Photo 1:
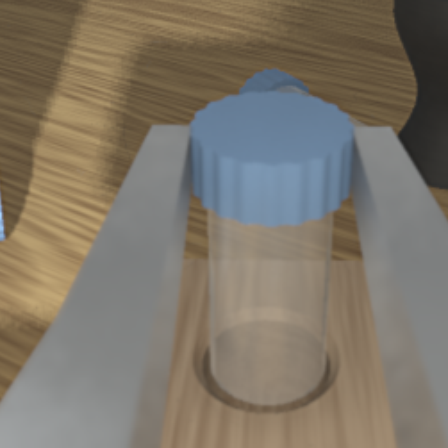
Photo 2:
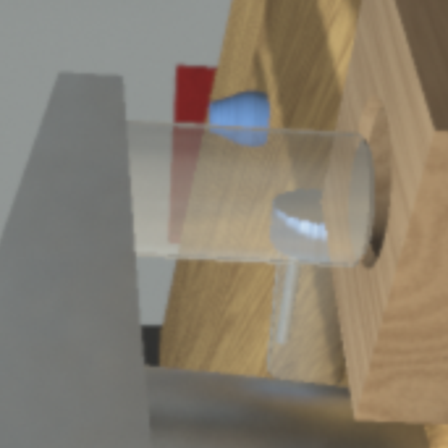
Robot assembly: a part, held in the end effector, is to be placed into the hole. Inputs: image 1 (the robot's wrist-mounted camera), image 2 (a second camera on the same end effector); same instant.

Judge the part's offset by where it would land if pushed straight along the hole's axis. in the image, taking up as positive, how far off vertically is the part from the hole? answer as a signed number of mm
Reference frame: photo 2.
-3 mm
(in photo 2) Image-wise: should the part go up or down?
Up
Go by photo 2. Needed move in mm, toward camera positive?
-4 mm
